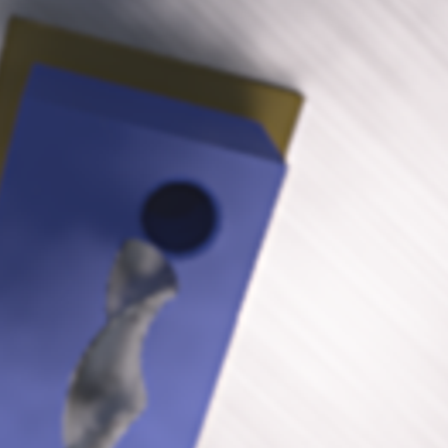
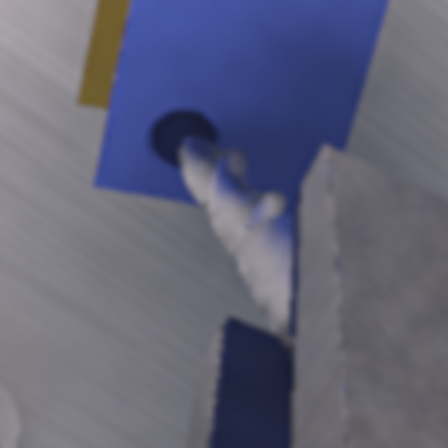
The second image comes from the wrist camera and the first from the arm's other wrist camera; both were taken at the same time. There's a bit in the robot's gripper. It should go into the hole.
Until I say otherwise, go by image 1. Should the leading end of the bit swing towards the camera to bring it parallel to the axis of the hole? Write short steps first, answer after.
Leading end at (150, 262)
30 mm back along its center line: (106, 397)
If it were straight, that would be at (159, 333)
The difference has a component of 61.0 px away from the camera
At about 7.71 px/mm, that's 61.0 / 7.71 = 7.9 mm
Its tail end leans asin(7.9 / 30) = 15° that way, so its leading end points towards the camera
Final answer: No
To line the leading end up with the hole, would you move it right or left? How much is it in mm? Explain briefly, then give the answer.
Leading end at (150, 262), hole at (179, 219)
Gap along the axis ≈ 10.8 mm
Pushed straight in, it lands at (147, 242)
Its miss has a component of 35.0 px left
Scale that way ≈ 6.78 px/mm
Offset = 35.0 / 6.78 = 5.2 mm
Final answer: 5.2 mm right
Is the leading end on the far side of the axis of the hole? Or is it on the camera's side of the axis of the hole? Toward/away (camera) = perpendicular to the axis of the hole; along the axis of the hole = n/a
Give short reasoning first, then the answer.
Image 1: leading end at (150, 262), hole at (179, 219)
Image 2: leading end at (208, 157), hole at (184, 141)
Let g be the gap along the axis, d the offset away from image 1's camera, and s the offset to the right in image 1
s ≈ -5.2 mm
In image 1 it looks 5.0 mm out along the axis: 0.25 g + 0.97 d + 0.05 s = 5.0
In image 2 it looks 2.2 mm out along the axis: 0.53 g - 0.81 d + 0.27 s = 2.2
Solving: g = 10.8 mm, d = 2.6 mm
Final answer: Far side
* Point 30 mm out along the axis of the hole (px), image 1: (192, 278)
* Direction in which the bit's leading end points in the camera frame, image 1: [0.26, -0.59, 0.77]
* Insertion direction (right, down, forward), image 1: [0.06, -0.32, 0.95]
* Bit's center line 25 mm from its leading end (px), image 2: (238, 199)
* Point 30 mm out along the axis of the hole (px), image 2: (174, 252)
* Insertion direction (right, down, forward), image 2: [-0.06, -0.37, 0.92]
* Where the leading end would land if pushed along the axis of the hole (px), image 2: (210, 122)
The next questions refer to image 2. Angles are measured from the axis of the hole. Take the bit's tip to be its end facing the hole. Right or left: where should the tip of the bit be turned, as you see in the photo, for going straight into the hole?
right
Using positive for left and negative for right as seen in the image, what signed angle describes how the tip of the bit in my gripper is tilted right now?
10°
